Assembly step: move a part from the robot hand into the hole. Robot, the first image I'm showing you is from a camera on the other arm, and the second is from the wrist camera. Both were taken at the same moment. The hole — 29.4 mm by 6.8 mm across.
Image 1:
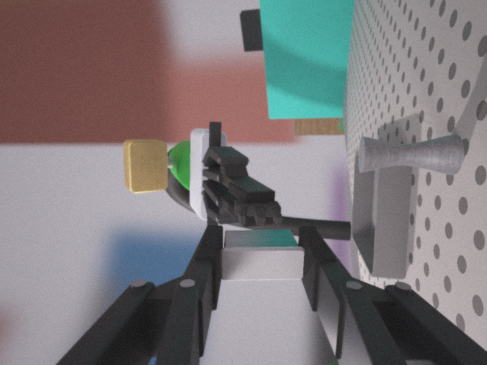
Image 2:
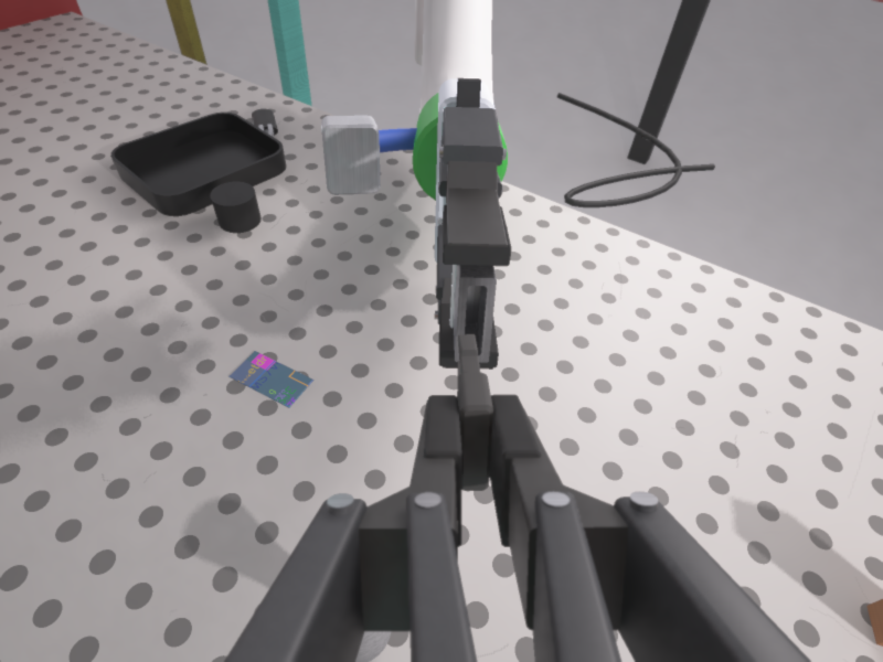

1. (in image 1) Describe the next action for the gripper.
Twist the part 2° clockwise, as seen from its tail end. Shift the part 4.9 mm left and 2.6 mm away from the camera. Then push it straight in.
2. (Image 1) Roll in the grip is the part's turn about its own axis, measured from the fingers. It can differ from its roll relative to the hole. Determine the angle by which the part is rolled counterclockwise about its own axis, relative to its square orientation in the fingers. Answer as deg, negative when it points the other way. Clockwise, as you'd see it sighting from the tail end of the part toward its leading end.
0
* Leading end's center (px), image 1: (261, 221)
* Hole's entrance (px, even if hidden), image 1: (257, 241)
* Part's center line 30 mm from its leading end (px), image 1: (257, 208)
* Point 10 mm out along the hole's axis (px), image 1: (256, 234)
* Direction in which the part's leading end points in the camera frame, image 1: [0.04, 0.18, -0.98]
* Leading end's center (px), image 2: (465, 366)
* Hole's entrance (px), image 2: (474, 322)
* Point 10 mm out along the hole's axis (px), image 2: (476, 337)
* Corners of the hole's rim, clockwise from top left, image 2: (467, 285), (487, 285), (481, 356), (463, 355)
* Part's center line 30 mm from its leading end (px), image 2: (473, 431)
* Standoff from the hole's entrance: 21.1 mm
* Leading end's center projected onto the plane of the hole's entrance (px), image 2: (463, 331)
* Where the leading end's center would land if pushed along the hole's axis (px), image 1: (265, 234)
